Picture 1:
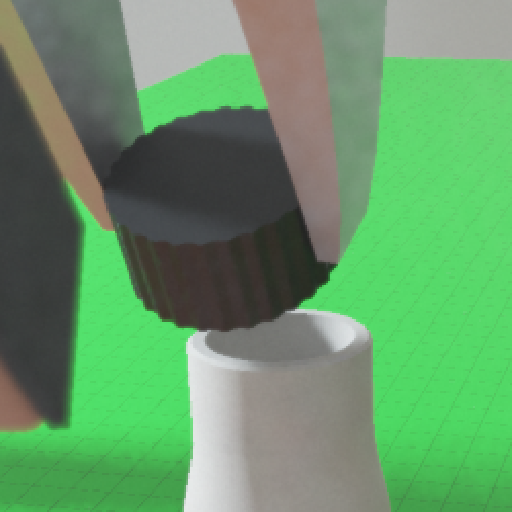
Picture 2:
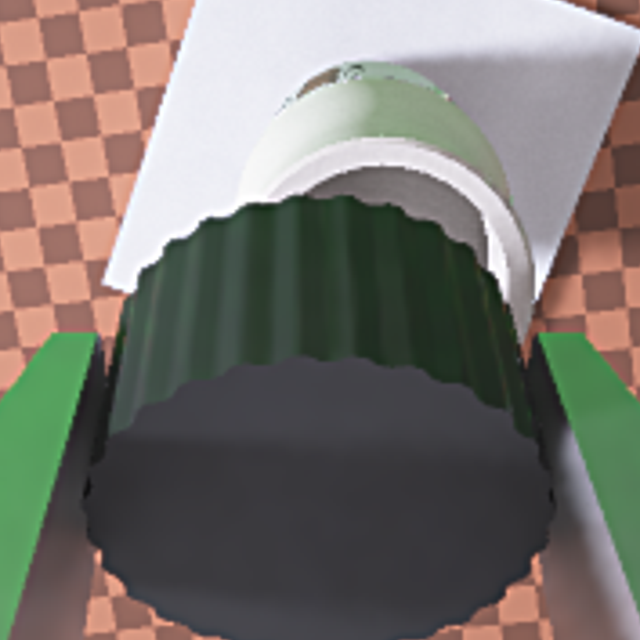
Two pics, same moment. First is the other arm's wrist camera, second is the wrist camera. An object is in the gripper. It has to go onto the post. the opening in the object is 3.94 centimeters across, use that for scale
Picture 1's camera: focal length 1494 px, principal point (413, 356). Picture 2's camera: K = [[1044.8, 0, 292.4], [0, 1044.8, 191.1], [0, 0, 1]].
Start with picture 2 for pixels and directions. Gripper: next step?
Tilt the object's rear end 25° towards the camera, pivoting on its leading end. Shift the object 7.8 mm right and 2.5 mm towards the camera. Then guide it straight on.

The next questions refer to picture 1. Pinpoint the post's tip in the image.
(280, 336)

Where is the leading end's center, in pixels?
(236, 258)

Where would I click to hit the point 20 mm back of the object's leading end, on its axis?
(215, 180)

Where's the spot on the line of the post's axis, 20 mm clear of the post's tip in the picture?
(275, 242)

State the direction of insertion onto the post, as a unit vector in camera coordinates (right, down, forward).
[0.01, 0.94, 0.34]

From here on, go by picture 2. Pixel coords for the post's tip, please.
(381, 289)

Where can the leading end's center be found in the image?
(315, 354)

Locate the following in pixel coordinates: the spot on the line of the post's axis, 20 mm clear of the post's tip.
(388, 340)

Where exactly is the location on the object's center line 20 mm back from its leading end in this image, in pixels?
(318, 506)

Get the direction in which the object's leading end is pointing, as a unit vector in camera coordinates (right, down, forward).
[0.00, -0.58, 0.81]

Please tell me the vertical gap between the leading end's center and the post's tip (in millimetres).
16.8 mm

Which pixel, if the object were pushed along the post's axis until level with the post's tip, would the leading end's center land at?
(319, 309)

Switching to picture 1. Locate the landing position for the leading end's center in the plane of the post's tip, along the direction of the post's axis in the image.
(240, 336)

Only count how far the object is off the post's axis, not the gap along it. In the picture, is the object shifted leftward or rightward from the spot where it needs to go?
It's shifted leftward.

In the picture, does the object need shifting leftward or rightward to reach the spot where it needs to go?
It needs shifting rightward.
